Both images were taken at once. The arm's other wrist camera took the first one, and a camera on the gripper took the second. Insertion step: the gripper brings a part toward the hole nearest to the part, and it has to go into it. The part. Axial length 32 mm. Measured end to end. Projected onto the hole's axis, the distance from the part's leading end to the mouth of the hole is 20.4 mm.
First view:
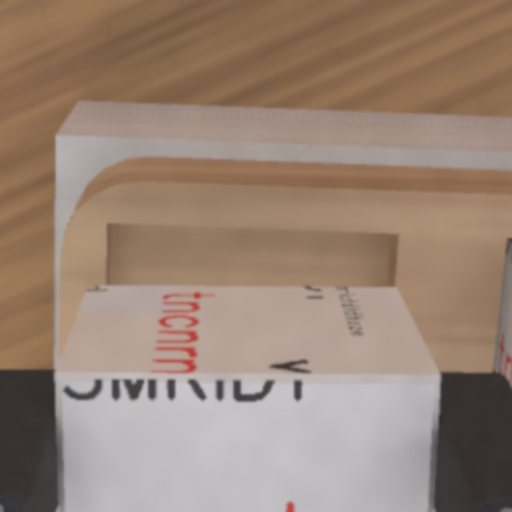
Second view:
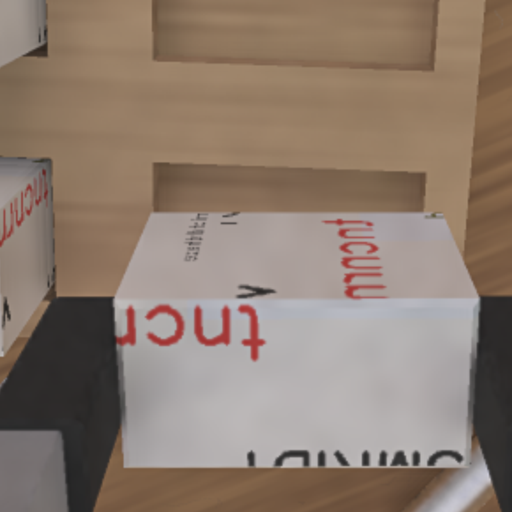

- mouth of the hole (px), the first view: x=249, y=306
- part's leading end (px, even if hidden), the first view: x=241, y=360
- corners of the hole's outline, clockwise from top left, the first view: x=106, y=223, x=399, y=233, x=386, y=386, x=104, y=376
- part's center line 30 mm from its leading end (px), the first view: x=246, y=460
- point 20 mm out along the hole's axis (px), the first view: x=254, y=356
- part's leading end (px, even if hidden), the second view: x=296, y=281
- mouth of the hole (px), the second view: x=287, y=240
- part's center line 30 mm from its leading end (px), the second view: x=296, y=379
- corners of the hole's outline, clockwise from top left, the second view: x=152, y=162, x=426, y=172, x=416, y=315, x=153, y=305
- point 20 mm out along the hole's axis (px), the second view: x=284, y=284
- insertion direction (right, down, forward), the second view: [0.01, -0.28, 0.96]
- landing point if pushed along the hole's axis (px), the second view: x=298, y=237
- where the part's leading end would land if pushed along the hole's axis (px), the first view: x=237, y=309
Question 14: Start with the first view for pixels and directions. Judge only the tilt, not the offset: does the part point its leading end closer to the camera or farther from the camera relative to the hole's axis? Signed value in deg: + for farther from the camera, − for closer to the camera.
1.4
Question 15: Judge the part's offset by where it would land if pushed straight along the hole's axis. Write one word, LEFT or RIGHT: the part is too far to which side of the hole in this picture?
LEFT
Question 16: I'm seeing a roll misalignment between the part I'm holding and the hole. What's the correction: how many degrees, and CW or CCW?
2.1° CW
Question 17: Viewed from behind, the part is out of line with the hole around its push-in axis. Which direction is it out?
Counterclockwise
